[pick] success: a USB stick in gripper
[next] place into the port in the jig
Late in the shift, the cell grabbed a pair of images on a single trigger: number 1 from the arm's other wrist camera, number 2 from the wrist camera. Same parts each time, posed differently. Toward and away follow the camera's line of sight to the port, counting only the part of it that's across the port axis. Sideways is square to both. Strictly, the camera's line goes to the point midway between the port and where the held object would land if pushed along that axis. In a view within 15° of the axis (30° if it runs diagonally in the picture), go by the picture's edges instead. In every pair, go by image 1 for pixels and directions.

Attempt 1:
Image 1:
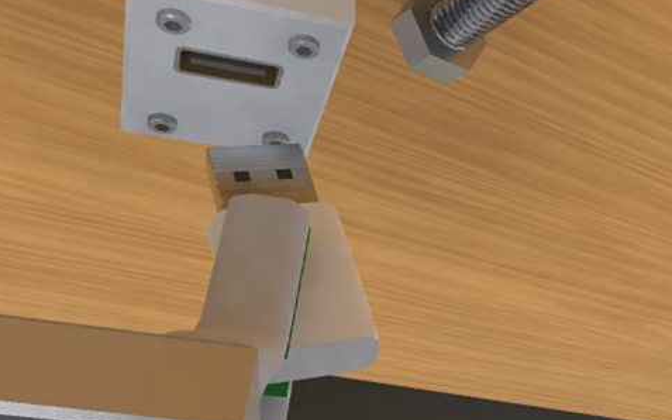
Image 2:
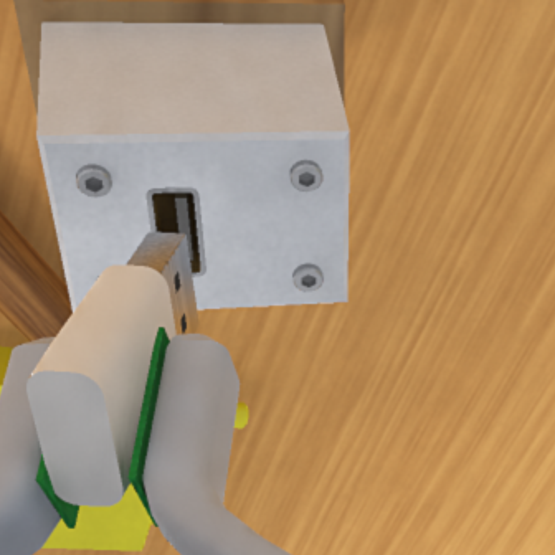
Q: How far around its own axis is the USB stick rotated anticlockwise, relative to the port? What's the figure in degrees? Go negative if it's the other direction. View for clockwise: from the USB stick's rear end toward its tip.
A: 4
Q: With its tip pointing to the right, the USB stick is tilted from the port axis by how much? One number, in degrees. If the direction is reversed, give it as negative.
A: -13
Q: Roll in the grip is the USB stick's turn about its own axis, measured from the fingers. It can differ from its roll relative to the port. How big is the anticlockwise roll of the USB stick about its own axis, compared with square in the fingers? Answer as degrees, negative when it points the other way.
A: -4

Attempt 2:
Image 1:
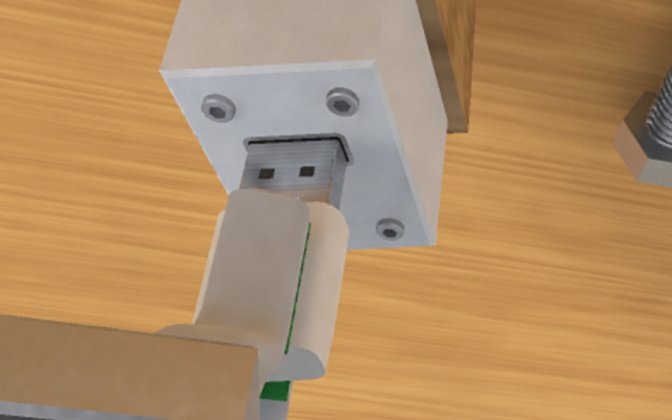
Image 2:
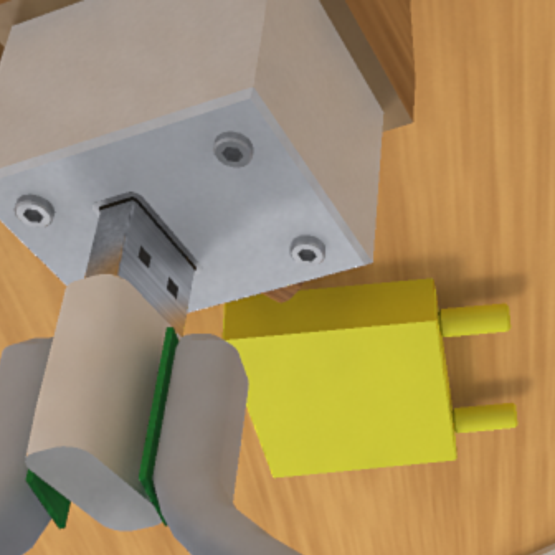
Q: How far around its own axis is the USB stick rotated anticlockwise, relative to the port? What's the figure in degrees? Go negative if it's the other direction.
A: 0
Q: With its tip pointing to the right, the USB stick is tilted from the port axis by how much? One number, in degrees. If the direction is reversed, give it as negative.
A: 0
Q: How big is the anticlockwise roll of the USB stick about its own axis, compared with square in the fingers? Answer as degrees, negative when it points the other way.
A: 19

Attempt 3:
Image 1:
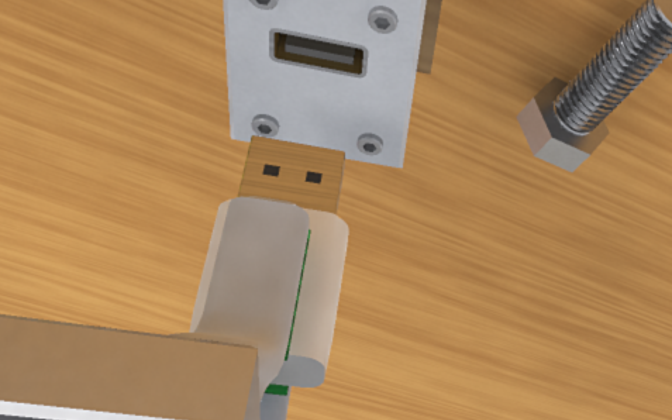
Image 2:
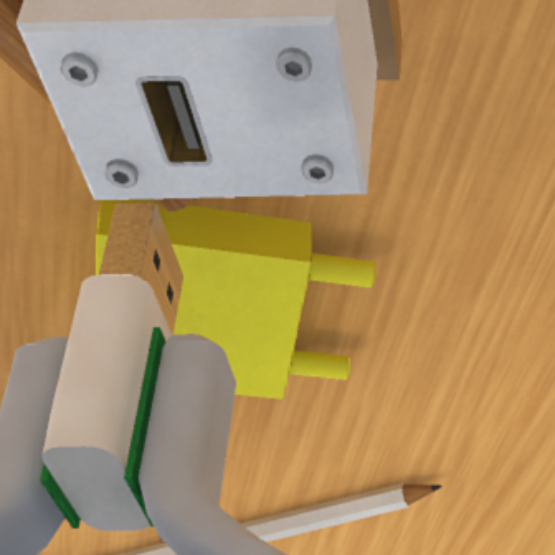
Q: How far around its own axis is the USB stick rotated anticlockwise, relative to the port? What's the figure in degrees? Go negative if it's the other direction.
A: 0
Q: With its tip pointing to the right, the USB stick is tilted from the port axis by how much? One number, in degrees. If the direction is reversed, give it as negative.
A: 0
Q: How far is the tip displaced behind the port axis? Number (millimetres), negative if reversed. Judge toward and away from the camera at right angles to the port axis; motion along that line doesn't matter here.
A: 0.0
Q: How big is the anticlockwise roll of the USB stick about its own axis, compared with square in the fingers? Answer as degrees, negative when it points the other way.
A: 0

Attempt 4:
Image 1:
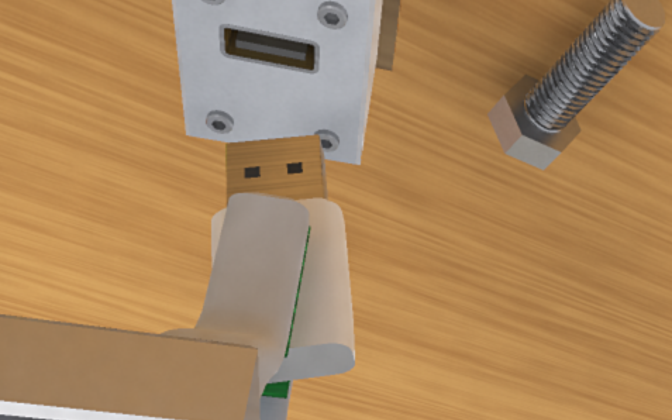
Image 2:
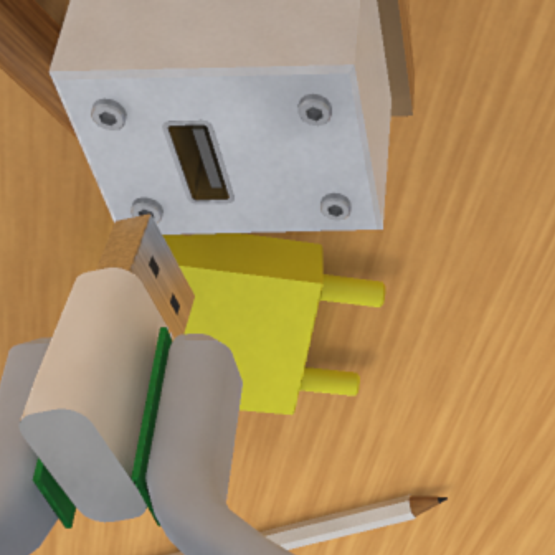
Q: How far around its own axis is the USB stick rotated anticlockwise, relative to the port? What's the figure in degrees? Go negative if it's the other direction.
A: 11
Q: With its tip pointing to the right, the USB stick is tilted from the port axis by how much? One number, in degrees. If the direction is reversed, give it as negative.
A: -11
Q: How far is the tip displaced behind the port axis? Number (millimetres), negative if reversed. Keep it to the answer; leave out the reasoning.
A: -2.0
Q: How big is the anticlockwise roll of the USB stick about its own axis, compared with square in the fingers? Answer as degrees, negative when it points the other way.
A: 11

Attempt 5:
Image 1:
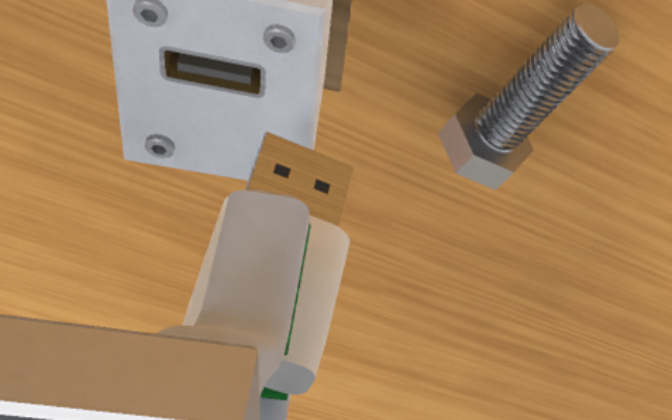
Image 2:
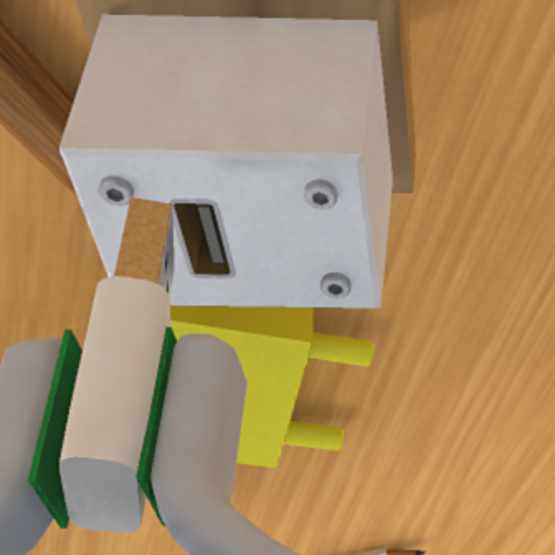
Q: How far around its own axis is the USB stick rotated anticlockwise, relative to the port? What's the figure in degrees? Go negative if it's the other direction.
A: -13
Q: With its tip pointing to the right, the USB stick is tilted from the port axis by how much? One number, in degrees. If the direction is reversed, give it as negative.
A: 5
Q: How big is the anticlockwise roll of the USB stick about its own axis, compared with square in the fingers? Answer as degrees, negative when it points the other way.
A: -15
